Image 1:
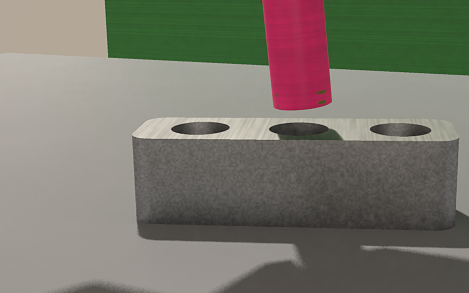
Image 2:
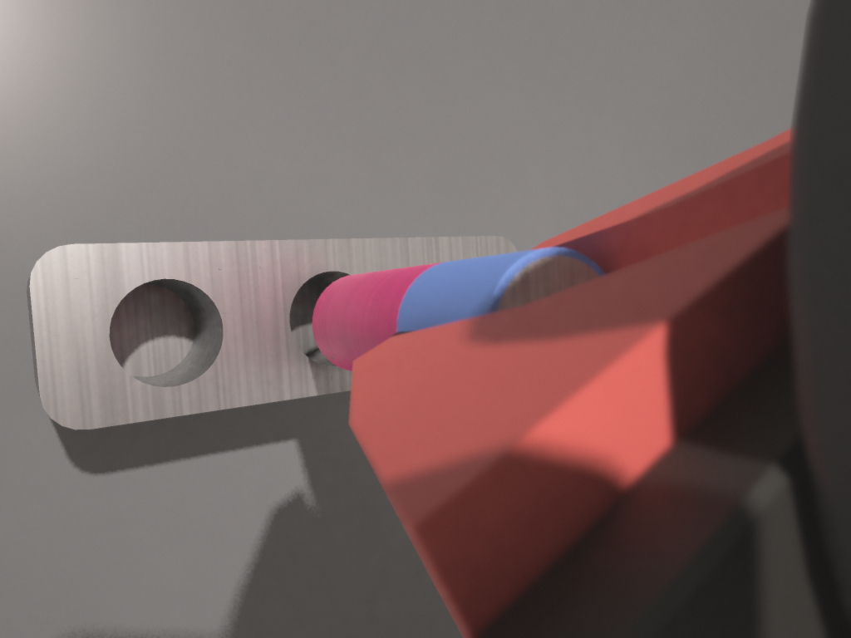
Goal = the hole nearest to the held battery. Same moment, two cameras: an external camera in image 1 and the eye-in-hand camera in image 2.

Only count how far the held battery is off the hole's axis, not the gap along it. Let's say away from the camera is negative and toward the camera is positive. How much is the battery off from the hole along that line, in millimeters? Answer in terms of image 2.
-2 mm

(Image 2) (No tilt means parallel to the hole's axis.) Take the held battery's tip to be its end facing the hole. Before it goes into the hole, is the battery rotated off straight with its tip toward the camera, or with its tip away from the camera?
It's rotated with its tip away from the camera.

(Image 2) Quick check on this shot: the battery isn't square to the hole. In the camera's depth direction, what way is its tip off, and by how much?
Away from the camera, 5.2°

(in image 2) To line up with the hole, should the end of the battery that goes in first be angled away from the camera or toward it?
toward

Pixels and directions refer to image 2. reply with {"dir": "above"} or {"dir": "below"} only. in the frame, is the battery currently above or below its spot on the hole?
{"dir": "below"}

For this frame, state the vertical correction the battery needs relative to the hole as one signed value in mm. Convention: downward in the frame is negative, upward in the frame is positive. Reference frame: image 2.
+1 mm

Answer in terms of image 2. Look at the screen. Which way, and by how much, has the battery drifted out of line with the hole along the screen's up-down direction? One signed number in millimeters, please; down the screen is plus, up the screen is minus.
+1 mm
